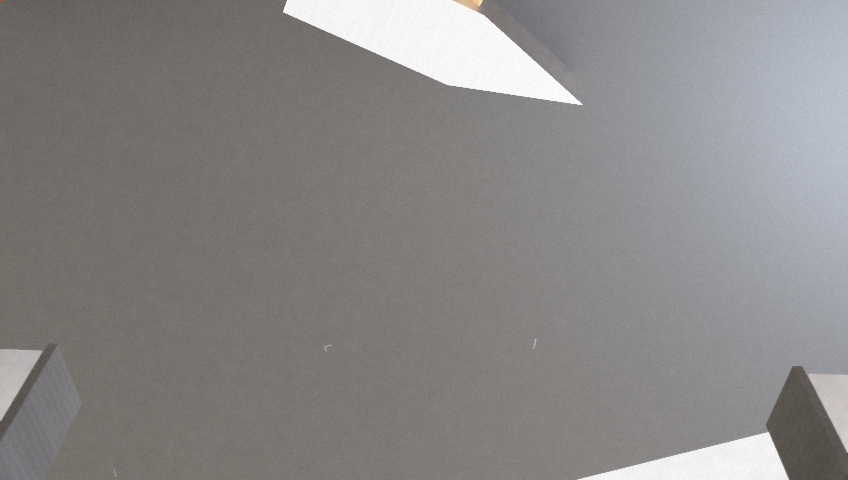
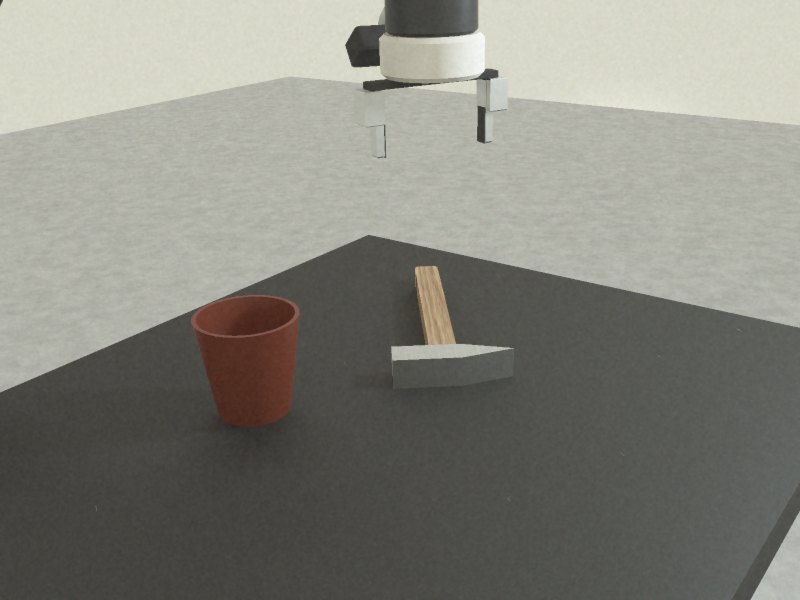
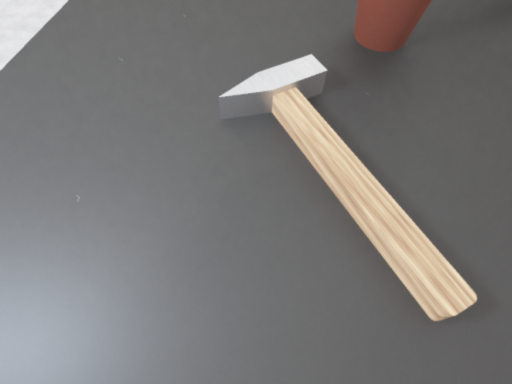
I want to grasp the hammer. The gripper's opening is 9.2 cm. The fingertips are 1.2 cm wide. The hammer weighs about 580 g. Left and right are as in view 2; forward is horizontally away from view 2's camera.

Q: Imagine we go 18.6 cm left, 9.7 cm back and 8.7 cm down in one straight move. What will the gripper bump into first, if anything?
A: Nothing
